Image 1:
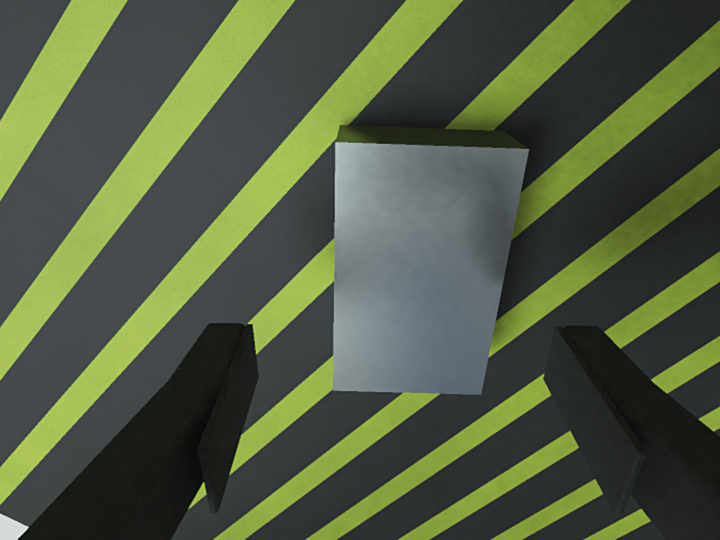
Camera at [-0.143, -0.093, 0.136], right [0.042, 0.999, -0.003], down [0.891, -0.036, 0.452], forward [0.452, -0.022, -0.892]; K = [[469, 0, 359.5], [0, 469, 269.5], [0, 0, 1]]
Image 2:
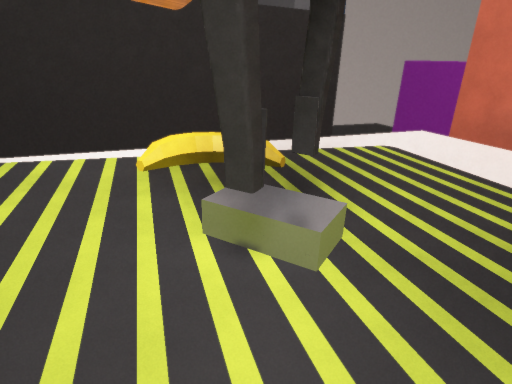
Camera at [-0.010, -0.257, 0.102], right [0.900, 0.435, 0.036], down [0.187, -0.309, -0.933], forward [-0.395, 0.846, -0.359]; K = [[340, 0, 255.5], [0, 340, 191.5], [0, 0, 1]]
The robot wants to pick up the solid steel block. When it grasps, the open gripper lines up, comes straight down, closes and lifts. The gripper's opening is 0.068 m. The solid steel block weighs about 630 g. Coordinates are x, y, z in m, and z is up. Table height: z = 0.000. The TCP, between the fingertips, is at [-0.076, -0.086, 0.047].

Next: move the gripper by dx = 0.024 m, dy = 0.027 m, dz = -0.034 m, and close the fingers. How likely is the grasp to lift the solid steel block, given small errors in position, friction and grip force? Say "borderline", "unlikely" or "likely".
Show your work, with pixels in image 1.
Open fingertips: [372, 345] and [584, 347]
Their height above the table: 0.013 m
Way in: a finger hits the solid steel block at [368, 383].
Answer: unlikely
